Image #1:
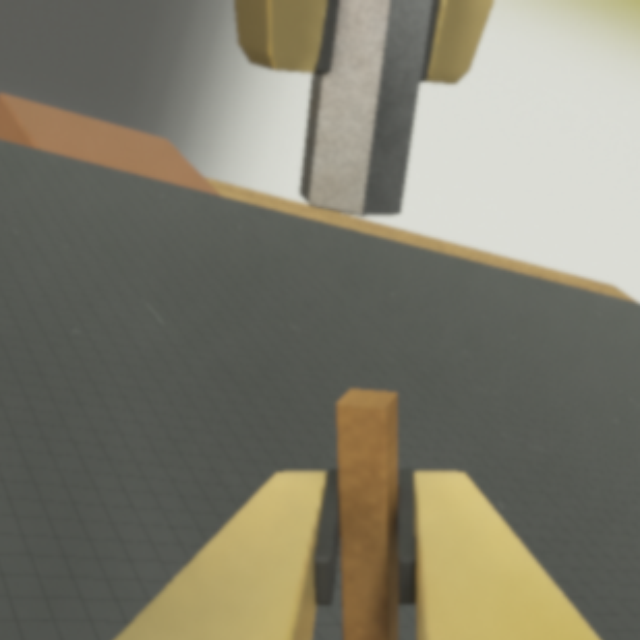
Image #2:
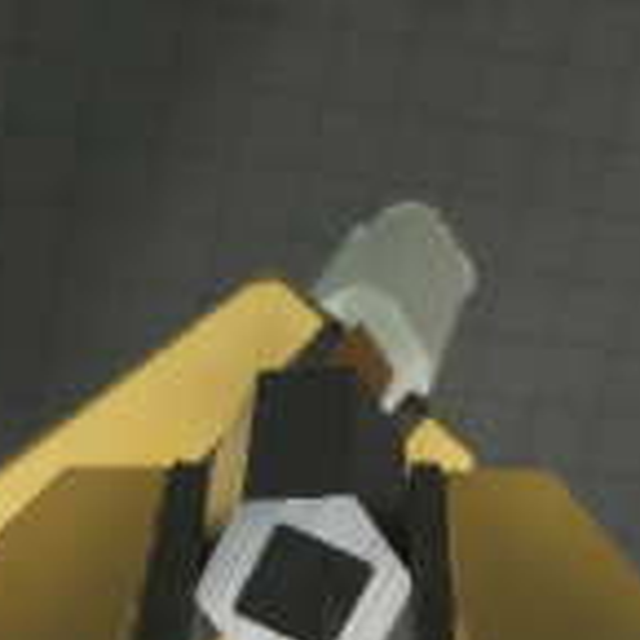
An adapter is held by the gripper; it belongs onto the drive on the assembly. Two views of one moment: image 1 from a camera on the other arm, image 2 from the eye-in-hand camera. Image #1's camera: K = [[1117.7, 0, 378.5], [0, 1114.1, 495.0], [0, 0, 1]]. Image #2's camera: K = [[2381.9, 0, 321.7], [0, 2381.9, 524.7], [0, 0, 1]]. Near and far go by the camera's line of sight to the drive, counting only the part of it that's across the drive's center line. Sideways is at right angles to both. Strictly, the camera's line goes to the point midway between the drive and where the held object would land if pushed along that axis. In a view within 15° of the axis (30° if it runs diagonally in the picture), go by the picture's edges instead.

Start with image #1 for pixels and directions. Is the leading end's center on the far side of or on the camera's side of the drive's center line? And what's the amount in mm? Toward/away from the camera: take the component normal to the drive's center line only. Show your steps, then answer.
Image #1: leading end at [349, 205], drive at [367, 398]
Image #2: leading end at [311, 444], drive at [292, 475]
Let g be the gap along the axis, d the offset away from image #1's camera, and s the offset to the right in image #1
s ≈ -1.8 mm
In image #1 it looks 23.9 mm out along the axis: 0.95 g + 0.32 d = 23.9
In image #2 it looks -2.5 mm out along the axis: 0.28 g - 0.94 d + 0.2 s = -2.5
Solving: g = 22.2 mm, d = 8.9 mm
So: 8.9 mm to the far side
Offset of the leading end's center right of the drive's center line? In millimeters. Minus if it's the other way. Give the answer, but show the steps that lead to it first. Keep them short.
Leading end at [349, 205], drive at [367, 398]
Gap along the axis ≈ 22.2 mm
Pushed straight on, it lands at [353, 376]
Its miss has a component of 13.9 px left
Scale that way ≈ 7.8 px/mm
Offset = 13.9 / 7.8 = 1.8 mm
So: -1.8
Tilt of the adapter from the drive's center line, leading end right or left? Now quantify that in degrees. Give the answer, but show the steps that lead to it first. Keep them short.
Leading end at [349, 205]
20 mm back along its center line: [371, 33]
If it were straight, that would be at [345, 31]
The difference has a component of 25.5 px right
At about 8.58 px/mm, that's 25.5 / 8.58 = 3.0 mm
Its back end leans asin(3.0 / 20) = 9° that way, so its leading end points left
So: 9 degrees left
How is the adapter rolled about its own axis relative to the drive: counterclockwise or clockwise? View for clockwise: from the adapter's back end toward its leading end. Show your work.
Across its leading end, its midline runs from [303, 201] to [394, 210]
Matched to the drive, that would run from [305, 197] to [394, 214]
So it's rolled about 30° counterclockwise
So: counterclockwise
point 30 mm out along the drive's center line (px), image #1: [363, 148]
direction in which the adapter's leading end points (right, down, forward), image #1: [-0.14, 0.90, 0.40]
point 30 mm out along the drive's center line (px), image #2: [232, 584]
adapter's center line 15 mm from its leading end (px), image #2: [307, 522]
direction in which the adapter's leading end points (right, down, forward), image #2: [0.01, -0.37, 0.93]
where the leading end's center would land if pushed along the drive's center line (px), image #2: [347, 377]
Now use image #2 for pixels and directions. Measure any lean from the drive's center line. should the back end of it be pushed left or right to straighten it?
left
